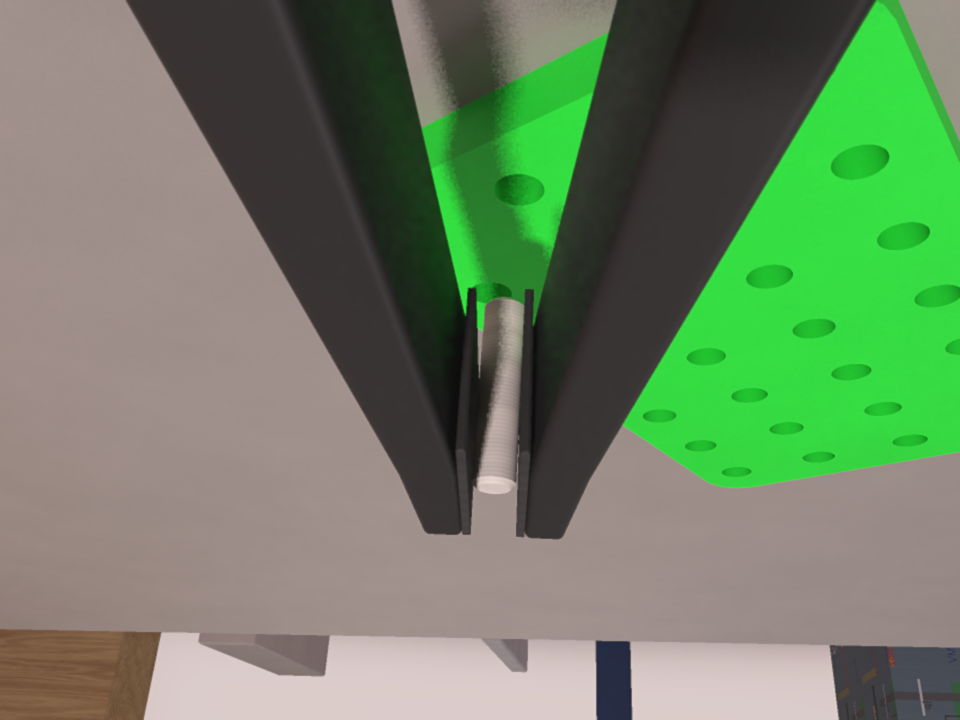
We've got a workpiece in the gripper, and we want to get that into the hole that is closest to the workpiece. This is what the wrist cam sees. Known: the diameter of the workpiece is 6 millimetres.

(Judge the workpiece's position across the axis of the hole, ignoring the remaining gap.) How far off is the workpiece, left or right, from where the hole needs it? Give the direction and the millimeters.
1 mm left
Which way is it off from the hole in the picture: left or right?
Left
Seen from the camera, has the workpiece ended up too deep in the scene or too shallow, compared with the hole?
Too shallow
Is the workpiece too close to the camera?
Yes.
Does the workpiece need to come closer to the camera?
No.
